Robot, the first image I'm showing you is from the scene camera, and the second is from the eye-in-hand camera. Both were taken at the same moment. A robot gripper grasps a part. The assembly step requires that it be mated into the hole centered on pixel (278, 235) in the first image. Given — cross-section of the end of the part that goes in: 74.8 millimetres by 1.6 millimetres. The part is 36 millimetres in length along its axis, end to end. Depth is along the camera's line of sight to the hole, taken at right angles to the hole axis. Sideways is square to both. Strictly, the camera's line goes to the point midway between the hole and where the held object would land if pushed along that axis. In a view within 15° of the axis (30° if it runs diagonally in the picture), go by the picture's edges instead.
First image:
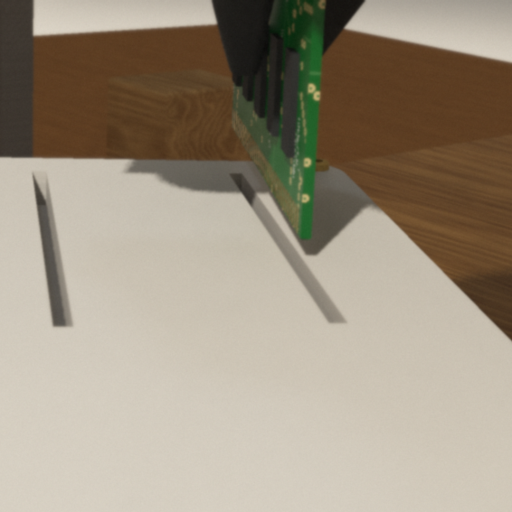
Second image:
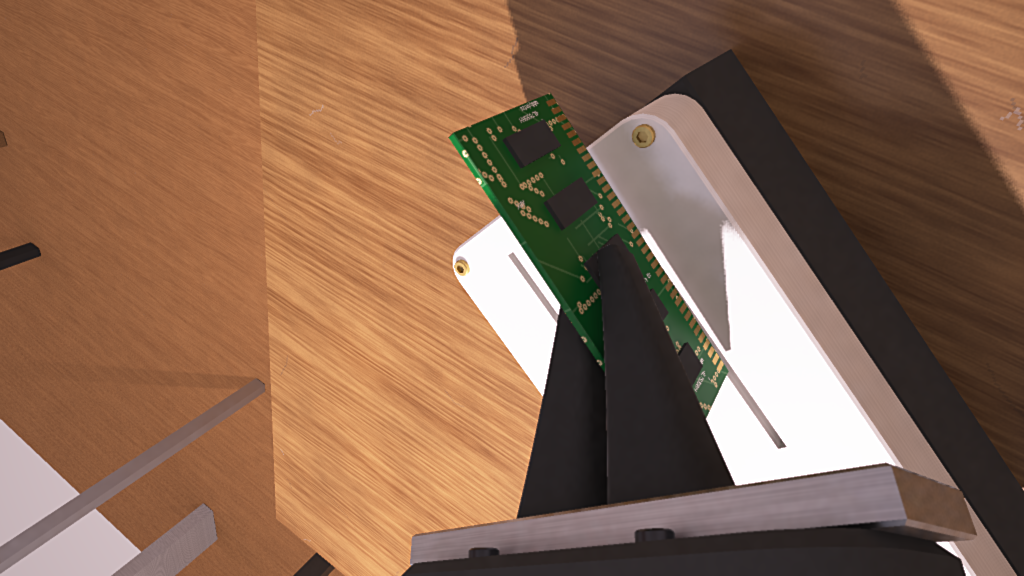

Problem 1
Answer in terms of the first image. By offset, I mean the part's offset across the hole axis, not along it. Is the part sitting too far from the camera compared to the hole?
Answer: Yes
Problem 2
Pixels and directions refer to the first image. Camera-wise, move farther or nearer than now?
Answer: Nearer
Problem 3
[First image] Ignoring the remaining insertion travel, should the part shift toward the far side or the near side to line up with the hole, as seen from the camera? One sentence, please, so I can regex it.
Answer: It should shift toward the near side.
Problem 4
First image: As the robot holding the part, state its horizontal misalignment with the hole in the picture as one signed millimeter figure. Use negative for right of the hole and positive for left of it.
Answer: +3 mm
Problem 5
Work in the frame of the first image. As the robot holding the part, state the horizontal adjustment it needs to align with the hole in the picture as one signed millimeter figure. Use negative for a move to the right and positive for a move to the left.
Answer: -3 mm
